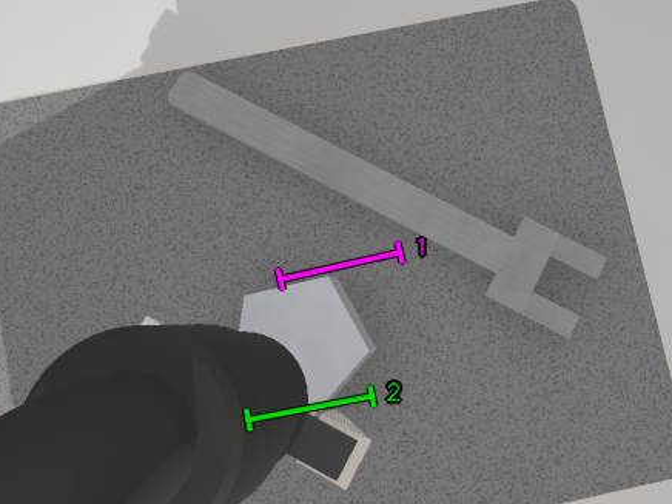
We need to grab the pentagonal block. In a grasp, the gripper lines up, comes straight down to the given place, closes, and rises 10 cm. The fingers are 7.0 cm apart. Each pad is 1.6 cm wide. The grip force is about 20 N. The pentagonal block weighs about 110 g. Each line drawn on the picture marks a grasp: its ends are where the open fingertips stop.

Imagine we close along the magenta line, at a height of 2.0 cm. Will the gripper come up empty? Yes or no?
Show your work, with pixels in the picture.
Open fingertips: (280, 279) and (399, 252)
Way in: a finger hits the pentagonal block at (275, 292).
Answer: Yes
